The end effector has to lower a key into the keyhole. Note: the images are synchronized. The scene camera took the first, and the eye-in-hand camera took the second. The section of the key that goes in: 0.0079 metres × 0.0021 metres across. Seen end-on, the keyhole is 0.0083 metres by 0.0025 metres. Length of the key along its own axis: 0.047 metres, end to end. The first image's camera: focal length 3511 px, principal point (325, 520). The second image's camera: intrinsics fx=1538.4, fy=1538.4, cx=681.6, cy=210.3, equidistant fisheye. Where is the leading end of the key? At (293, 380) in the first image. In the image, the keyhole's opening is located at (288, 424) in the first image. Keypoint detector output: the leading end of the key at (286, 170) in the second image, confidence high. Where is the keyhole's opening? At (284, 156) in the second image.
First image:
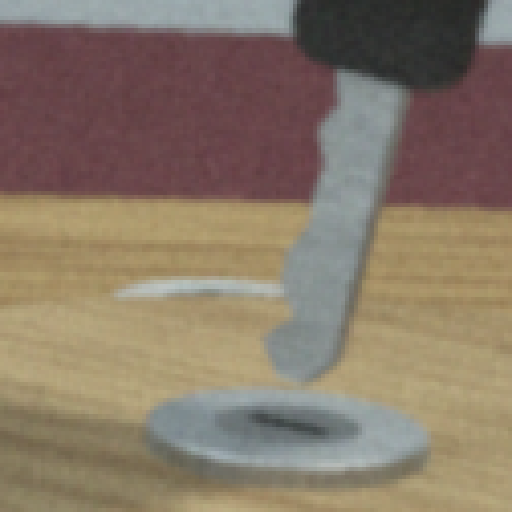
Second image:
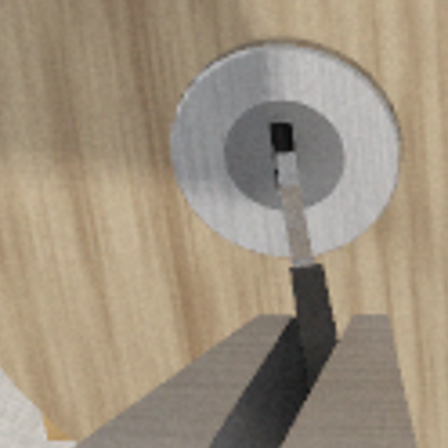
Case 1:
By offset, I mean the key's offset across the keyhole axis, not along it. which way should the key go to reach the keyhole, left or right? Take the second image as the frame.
left
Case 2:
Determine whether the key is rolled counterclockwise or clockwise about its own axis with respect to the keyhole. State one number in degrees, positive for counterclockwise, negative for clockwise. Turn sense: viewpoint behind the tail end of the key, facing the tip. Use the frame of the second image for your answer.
0.0
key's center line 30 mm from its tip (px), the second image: (315, 332)
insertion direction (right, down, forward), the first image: [-0.07, 0.95, 0.29]
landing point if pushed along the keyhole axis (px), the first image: (290, 422)
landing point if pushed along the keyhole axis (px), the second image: (291, 154)
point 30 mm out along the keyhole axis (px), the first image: (310, 108)
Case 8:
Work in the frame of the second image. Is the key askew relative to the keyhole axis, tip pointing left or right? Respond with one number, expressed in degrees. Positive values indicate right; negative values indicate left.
-12.2
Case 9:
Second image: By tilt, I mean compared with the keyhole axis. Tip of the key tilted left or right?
Left
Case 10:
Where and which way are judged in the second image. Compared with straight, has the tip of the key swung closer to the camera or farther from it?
closer
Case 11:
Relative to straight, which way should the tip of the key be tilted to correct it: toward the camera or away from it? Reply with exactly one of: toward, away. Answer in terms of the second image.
away
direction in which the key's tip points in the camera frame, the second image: [-0.30, -0.53, 0.79]
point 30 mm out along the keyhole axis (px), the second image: (248, 293)
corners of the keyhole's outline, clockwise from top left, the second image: (269, 123), (291, 122), (299, 188), (277, 189)
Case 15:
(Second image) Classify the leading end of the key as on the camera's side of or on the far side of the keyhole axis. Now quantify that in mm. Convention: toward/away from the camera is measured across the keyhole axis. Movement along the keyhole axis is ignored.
camera's side, 0.5 mm
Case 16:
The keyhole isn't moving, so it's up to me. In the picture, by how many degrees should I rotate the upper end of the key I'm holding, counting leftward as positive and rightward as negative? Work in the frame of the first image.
10.3°
